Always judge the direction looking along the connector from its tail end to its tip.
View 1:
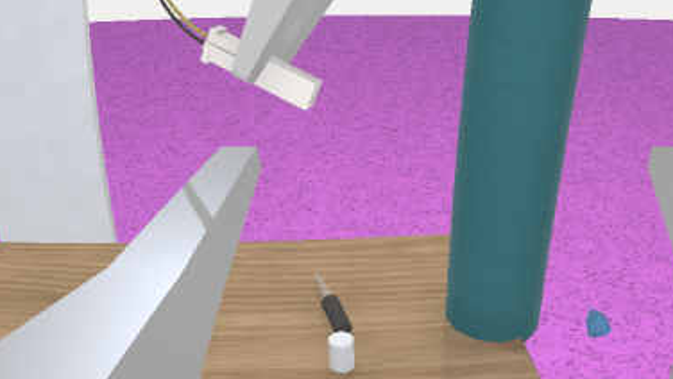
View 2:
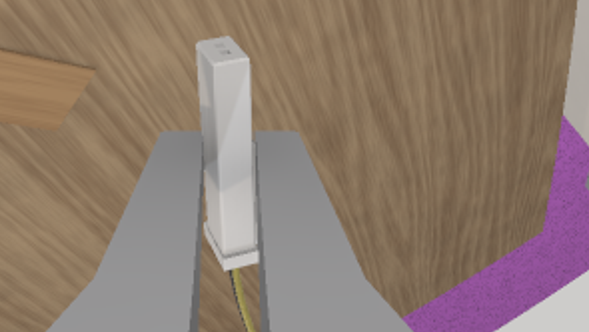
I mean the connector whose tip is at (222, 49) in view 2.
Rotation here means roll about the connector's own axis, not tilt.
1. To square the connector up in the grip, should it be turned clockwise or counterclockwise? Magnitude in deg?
counterclockwise, 19 degrees
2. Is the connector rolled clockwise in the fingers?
yes
